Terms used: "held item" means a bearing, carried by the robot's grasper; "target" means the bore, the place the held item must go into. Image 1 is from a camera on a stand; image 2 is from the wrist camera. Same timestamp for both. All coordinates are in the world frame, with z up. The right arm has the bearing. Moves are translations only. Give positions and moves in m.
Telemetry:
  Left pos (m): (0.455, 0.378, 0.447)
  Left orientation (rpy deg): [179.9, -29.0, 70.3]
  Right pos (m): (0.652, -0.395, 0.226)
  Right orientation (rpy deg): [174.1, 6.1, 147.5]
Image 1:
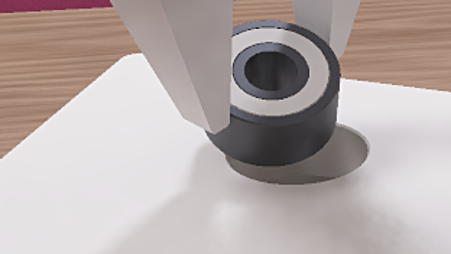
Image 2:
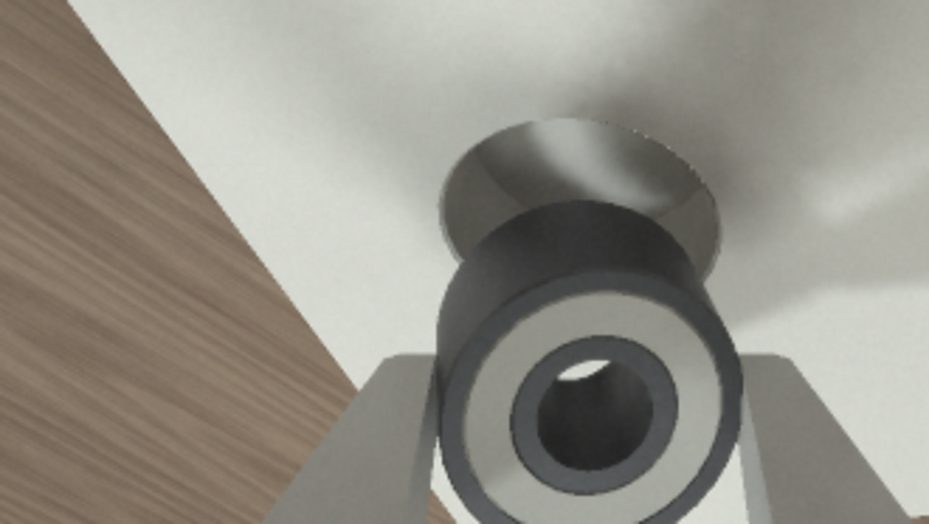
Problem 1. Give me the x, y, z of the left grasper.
(0.455, 0.378, 0.447)

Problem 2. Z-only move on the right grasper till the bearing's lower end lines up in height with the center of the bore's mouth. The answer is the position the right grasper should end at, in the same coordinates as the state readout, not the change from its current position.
(0.652, -0.395, 0.220)

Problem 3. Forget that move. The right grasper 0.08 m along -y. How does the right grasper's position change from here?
(0.000, -0.080, 0.000)
